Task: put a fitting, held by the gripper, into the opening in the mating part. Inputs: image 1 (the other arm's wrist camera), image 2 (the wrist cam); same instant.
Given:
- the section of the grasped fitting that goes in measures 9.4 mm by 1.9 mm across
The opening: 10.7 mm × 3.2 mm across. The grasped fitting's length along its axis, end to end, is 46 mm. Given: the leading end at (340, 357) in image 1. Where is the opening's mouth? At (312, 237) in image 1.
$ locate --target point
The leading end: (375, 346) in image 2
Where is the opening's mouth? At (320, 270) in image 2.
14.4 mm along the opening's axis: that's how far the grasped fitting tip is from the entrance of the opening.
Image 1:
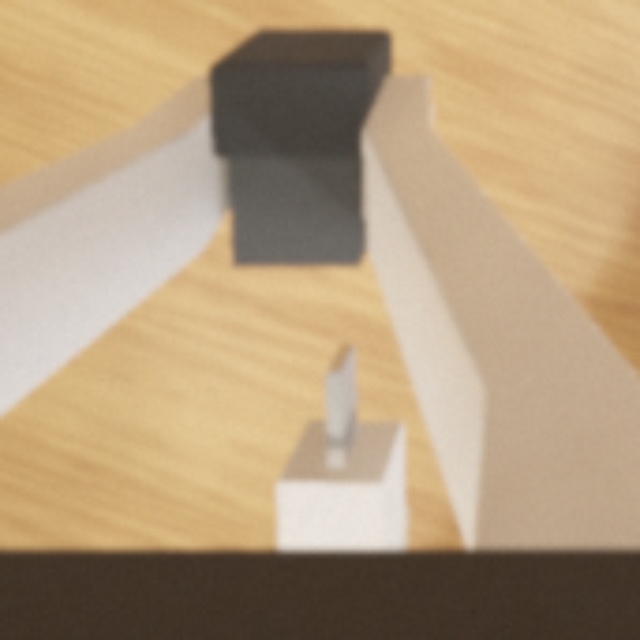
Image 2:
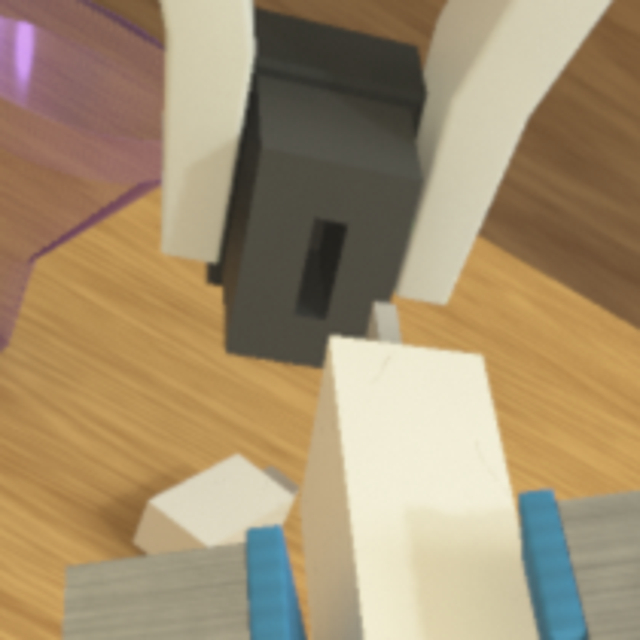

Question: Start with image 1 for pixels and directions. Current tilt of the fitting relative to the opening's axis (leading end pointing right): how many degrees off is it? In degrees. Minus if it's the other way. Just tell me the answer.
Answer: 0
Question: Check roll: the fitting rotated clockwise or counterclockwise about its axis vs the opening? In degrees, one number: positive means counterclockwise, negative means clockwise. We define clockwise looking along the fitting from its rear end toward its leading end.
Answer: 3
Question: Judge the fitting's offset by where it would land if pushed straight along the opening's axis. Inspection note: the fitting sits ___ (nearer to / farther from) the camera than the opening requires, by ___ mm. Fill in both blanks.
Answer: Nearer to, 3.1 mm
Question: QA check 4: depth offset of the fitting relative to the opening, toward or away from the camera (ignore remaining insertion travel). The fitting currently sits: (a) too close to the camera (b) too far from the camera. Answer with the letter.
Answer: a
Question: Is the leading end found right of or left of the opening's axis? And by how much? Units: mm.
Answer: Right, 3.1 mm
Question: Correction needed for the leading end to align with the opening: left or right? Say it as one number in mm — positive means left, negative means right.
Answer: 3.1
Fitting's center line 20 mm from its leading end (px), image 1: (345, 511)
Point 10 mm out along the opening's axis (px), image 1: (314, 316)
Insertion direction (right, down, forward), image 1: [0.00, -0.99, -0.16]
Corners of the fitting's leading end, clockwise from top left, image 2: (373, 301), (394, 304), (376, 388), (357, 385)
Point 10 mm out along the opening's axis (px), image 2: (326, 333)
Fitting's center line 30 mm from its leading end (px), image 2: (409, 581)
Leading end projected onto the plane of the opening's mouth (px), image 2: (362, 254)
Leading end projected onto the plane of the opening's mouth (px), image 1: (338, 244)
